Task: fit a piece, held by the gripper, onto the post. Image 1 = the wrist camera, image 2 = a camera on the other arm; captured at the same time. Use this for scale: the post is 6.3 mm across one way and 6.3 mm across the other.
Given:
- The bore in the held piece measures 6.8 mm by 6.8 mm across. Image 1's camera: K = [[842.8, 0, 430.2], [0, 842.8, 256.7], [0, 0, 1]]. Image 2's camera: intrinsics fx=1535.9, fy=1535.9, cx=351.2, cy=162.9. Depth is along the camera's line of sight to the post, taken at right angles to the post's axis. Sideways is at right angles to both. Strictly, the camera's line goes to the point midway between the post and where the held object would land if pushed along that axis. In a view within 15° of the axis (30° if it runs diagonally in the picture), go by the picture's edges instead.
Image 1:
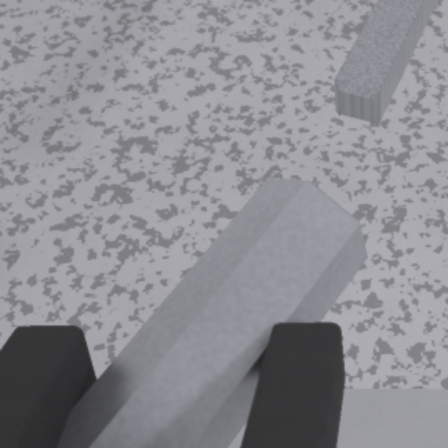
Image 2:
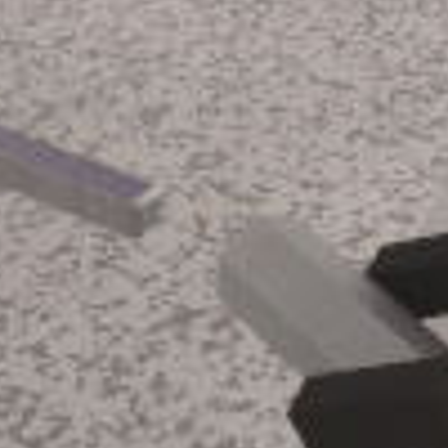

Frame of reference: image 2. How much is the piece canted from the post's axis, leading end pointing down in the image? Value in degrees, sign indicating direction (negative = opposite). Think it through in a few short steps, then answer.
Leading end at (256, 256)
20 mm back along its center line: (347, 337)
If it were straight, that would be at (375, 303)
The difference has a component of 42.3 px down in the image
At about 7.81 px/mm, that's 42.3 / 7.81 = 5.4 mm
Its rear end leans asin(5.4 / 20) = 16° that way, so its leading end points up in the image
So: -16
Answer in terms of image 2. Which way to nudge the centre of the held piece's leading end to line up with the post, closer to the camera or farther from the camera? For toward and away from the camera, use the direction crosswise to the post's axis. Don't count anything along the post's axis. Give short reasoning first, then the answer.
Image 2: leading end at (256, 256), post at (151, 214)
Image 1: leading end at (320, 216), post at (354, 106)
Let g be the gap along the axis, d the offset away from image 2's camera, and s the offset downward in image 2
s ≈ 0.0 mm
In image 2 it looks 15.4 mm out along the axis: 0.78 g + 0.62 d = 15.4
In image 1 it looks 2.2 mm across the axis (right is positive): 0.94 d - 0.35 s = 2.2
Solving: g = 17.9 mm, d = 2.3 mm
So: closer
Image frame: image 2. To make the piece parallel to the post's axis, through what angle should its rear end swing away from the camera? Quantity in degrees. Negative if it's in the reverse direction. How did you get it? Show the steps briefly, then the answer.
If it were straight, the piece would be seen about 56° from end-on
It's seen about 51° from end-on
Its rear end leans 56 - 51 = 5° closer to the camera, so its leading end points farther from the camera
So: 5
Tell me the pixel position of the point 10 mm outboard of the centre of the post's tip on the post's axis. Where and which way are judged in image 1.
(328, 159)
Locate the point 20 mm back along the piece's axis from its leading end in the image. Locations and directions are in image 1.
(216, 346)
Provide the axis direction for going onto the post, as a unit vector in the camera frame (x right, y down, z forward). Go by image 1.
[0.28, -0.76, 0.58]
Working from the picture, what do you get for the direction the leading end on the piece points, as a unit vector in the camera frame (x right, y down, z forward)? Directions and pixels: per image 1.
[0.52, -0.75, 0.41]
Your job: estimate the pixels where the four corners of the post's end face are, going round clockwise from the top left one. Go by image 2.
(136, 206), (161, 190), (165, 222), (140, 238)
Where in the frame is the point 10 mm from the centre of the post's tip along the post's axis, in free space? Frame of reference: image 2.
(204, 235)
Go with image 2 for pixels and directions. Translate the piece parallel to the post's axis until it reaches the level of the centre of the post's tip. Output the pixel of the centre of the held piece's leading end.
(160, 218)
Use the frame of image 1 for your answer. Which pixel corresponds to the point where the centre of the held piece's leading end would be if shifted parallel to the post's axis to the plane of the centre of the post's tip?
(368, 118)
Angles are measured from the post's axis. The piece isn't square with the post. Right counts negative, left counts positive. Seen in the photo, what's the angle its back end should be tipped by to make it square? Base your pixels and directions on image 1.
-11°
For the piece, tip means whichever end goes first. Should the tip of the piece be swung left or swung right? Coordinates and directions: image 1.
It should be swung left.
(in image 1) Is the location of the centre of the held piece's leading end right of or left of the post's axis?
right
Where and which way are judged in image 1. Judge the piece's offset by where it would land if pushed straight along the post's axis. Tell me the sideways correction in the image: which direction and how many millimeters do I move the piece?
Left, 2.2 mm
